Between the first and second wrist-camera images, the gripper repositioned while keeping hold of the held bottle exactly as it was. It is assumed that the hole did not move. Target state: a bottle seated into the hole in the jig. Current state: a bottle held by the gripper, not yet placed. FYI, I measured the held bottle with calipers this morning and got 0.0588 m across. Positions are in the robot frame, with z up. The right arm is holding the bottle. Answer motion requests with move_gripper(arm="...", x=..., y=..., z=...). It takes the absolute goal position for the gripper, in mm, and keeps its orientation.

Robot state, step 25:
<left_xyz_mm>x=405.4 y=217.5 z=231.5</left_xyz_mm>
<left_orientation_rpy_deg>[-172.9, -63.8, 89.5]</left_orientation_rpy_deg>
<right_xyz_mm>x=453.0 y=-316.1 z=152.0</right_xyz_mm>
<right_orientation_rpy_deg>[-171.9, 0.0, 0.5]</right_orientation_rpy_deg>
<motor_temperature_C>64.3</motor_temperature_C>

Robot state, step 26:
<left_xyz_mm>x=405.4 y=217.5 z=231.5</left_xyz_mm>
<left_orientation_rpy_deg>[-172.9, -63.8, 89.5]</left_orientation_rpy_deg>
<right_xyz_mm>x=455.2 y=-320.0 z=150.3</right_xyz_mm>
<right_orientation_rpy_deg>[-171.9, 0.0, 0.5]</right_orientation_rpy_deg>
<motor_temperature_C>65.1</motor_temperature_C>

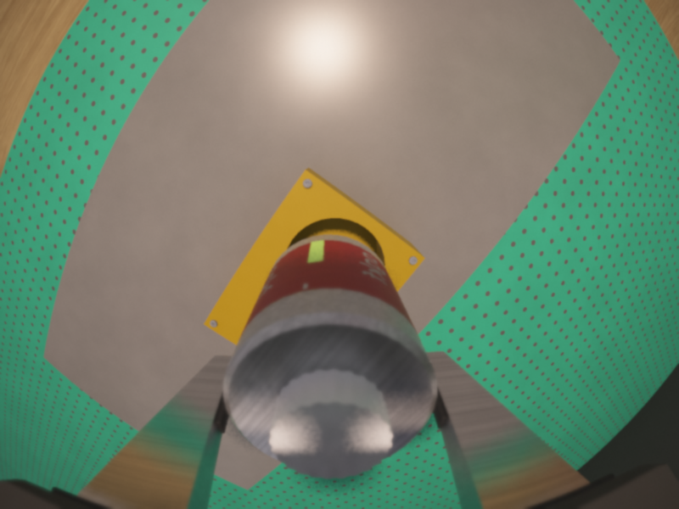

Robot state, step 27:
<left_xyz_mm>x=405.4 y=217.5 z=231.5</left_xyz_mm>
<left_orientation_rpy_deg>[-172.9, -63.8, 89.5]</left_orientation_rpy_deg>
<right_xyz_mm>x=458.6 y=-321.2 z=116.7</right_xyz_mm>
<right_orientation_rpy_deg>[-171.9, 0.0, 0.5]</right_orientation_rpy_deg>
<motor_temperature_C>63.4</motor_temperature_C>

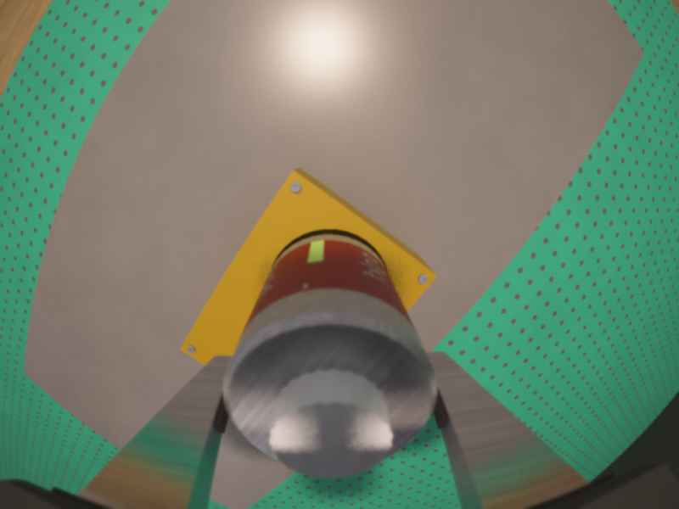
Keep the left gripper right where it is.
move_gripper(arm="left", x=405.4, y=217.5, z=231.5)
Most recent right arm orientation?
[-171.9, 0.0, 0.5]
